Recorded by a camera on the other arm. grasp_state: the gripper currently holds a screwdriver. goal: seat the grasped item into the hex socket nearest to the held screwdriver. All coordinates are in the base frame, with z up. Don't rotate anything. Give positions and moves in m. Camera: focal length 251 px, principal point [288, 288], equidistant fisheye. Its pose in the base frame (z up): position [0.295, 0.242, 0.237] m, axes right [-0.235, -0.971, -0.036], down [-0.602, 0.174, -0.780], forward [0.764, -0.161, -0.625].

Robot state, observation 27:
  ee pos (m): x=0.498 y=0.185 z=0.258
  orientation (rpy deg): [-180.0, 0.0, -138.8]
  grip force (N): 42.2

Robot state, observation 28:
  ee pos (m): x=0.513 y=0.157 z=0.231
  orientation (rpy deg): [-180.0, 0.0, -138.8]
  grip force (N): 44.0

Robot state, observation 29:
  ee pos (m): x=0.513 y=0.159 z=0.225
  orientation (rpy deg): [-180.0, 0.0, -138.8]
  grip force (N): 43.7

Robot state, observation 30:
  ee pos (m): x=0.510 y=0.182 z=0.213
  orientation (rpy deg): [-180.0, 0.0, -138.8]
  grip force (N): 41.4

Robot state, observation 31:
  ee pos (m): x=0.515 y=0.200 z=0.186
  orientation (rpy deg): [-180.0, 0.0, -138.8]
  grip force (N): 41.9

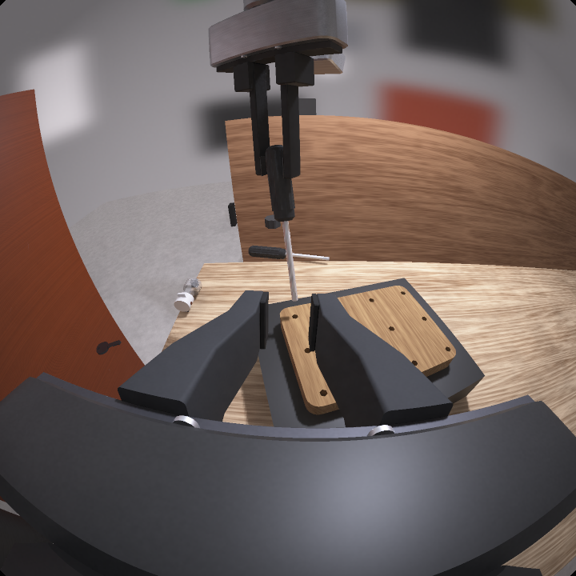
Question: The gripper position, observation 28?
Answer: x=0.513 y=0.157 z=0.231

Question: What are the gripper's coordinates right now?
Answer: x=0.515 y=0.200 z=0.186

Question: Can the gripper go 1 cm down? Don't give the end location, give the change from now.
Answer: x=0.000 y=0.000 z=-0.010

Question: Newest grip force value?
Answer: 41.9 N
